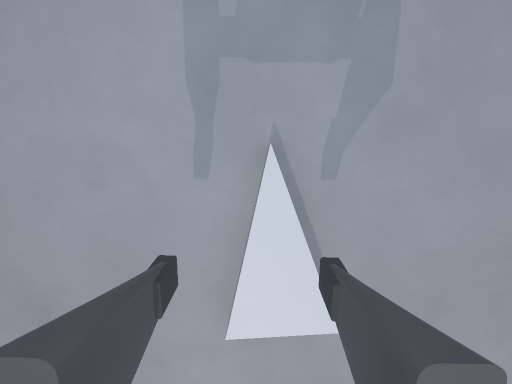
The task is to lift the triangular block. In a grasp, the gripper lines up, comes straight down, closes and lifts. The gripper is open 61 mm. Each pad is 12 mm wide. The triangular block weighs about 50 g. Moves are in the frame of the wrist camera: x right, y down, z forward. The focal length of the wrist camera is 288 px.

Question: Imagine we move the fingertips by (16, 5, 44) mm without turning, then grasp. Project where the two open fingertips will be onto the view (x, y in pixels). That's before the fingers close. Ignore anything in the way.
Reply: (225, 258) and (330, 259)

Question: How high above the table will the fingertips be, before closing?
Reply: 7 mm

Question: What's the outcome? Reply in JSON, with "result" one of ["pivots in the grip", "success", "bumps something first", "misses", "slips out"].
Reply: {"result": "success"}

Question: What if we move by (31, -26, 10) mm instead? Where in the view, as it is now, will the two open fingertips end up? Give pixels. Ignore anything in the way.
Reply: (250, 208) and (381, 210)

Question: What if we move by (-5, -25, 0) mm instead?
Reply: (165, 212) and (306, 214)

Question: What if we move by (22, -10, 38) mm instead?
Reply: (234, 234) and (342, 235)
